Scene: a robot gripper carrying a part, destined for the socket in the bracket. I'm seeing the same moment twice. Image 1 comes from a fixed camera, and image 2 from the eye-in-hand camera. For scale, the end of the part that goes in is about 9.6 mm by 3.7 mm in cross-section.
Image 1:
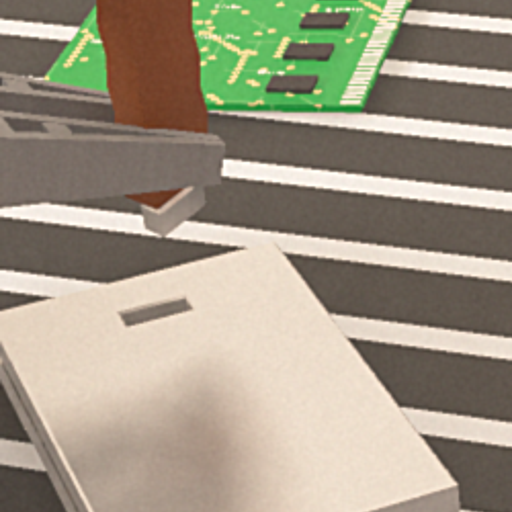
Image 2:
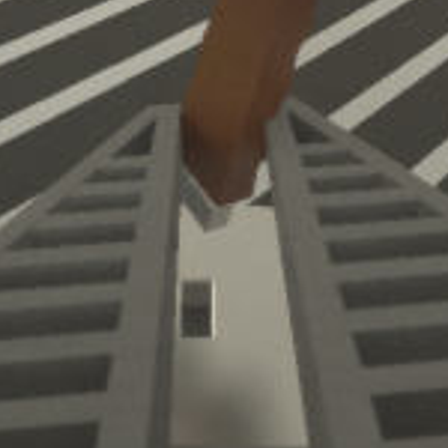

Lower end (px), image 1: x=175, y=217
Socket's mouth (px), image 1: x=156, y=310
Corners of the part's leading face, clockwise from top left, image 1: x=146, y=229, x=186, y=197, x=204, y=205, x=164, y=237
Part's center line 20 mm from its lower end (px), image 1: x=159, y=106
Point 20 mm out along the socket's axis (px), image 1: x=137, y=193
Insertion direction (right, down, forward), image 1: [0.03, 0.84, 0.54]
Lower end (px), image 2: x=198, y=207
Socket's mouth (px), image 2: x=197, y=307
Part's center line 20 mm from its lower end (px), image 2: x=233, y=99
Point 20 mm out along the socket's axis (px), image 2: x=208, y=200
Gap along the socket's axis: 14.1 mm
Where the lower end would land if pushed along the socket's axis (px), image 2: x=191, y=280
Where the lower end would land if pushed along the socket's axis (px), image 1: x=188, y=298
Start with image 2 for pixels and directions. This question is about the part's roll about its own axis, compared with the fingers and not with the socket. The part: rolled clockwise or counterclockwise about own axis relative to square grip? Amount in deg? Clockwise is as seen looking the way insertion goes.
31.3° counterclockwise
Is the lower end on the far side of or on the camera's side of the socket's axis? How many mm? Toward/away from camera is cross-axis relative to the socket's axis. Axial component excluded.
5.1 mm to the far side
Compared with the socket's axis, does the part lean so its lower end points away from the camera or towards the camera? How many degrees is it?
1.0° away
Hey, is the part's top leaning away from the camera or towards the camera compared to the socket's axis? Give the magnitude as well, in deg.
1.0° towards
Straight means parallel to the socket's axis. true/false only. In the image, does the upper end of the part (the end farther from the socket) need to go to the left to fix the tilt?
true
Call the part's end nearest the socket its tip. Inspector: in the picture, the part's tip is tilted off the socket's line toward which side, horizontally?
Left
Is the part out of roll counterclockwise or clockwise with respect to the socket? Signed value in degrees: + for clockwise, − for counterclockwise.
-32.4
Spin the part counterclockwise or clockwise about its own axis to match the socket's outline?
Clockwise
